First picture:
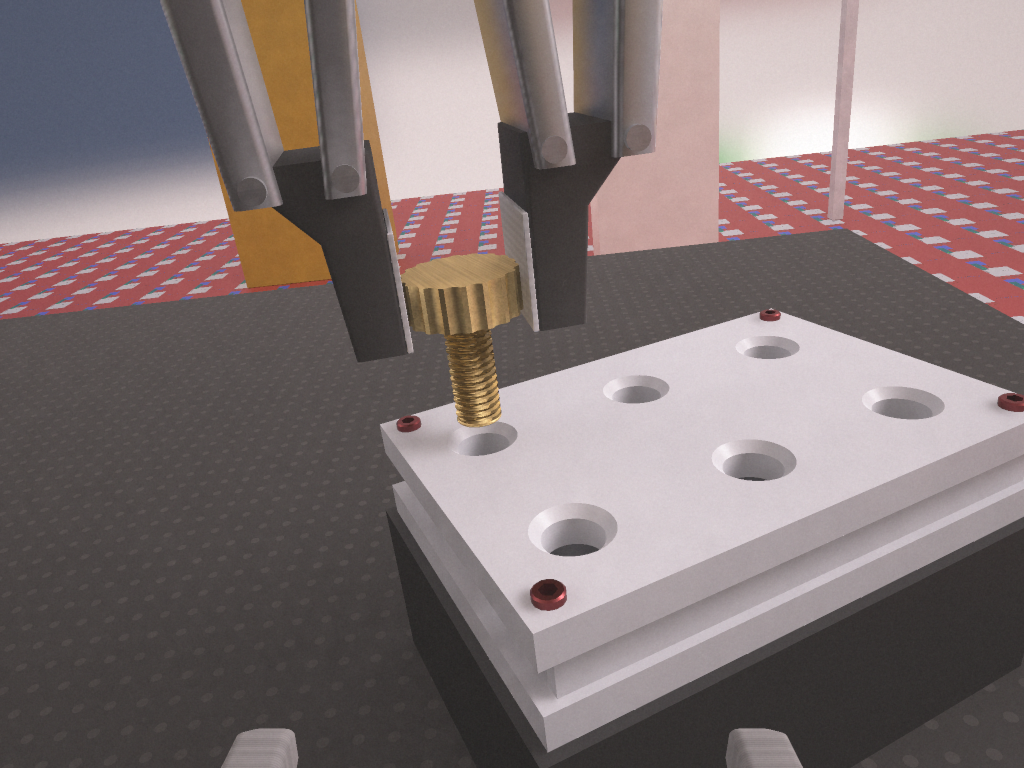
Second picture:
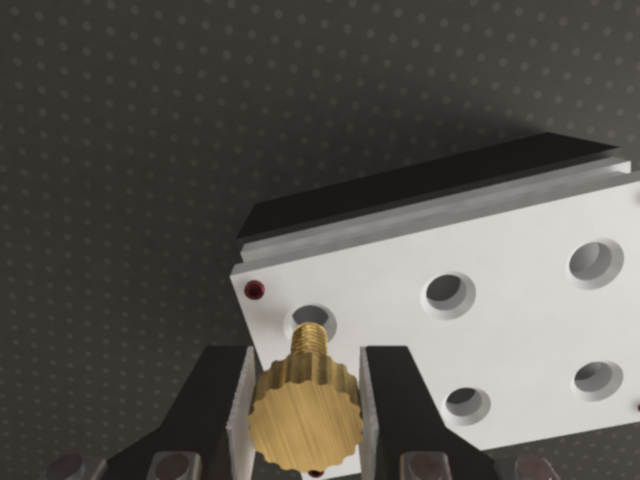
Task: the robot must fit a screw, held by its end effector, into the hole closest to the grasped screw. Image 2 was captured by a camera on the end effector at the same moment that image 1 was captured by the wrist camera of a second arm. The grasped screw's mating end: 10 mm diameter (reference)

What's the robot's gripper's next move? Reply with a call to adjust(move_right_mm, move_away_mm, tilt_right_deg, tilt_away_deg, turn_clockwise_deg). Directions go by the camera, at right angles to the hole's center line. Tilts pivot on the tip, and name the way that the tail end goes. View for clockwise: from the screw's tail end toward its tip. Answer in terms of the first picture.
adjust(0.0, 0.2, 0, 0, 0)
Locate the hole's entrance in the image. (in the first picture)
(482, 437)
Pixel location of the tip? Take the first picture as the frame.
(479, 417)
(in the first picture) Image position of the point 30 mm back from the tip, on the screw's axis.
(460, 283)
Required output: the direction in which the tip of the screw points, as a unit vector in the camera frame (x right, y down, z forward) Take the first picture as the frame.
[0.11, 0.91, 0.41]
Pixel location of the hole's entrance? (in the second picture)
(309, 326)
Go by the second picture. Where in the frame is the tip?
(309, 336)
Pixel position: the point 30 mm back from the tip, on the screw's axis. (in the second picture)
(306, 418)
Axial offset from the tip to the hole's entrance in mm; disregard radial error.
5.1 mm
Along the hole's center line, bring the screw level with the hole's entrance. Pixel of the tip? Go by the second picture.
(310, 326)
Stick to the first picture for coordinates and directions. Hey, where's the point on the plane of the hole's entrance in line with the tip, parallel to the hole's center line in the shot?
(482, 438)
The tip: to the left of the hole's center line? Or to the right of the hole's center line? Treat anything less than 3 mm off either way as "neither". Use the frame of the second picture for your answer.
neither
